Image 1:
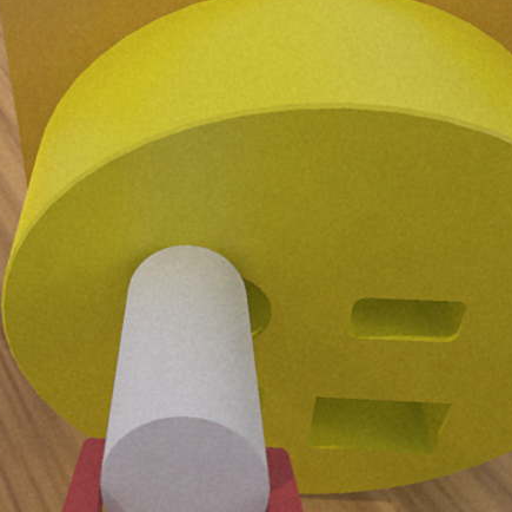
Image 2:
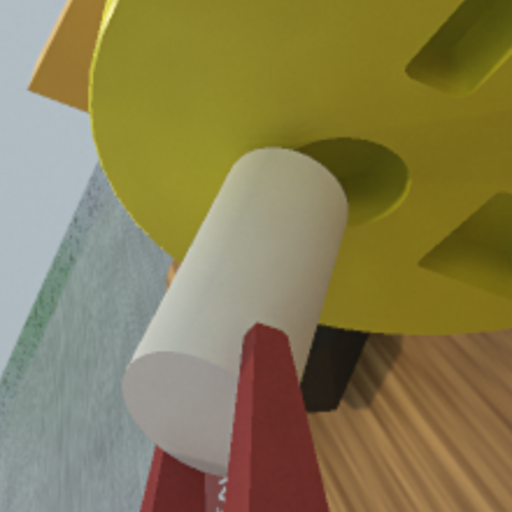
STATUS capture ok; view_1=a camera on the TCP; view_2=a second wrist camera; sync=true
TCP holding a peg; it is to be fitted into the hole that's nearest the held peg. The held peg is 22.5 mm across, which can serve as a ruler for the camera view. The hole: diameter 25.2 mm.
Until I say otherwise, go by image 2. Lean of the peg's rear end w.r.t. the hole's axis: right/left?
Left
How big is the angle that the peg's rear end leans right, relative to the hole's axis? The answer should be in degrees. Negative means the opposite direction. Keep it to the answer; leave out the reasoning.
-16
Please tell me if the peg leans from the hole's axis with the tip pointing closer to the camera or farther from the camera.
Farther
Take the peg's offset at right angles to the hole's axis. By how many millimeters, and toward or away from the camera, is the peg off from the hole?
1.6 mm toward the camera.
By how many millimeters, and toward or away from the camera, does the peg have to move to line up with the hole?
1.6 mm away from the camera.
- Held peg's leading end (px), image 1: (186, 298)
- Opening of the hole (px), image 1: (208, 312)
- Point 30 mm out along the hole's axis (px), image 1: (208, 463)
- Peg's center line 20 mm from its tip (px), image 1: (186, 367)
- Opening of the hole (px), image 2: (340, 184)
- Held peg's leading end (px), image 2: (286, 199)
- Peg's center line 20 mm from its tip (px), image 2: (253, 280)
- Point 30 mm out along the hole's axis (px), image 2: (359, 341)
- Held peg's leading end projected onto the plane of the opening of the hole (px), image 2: (285, 182)
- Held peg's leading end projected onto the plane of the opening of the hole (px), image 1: (187, 281)
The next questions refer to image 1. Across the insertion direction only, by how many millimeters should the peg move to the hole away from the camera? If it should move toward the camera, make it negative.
+9.2 mm
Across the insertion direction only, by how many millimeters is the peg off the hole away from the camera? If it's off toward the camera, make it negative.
-9.2 mm
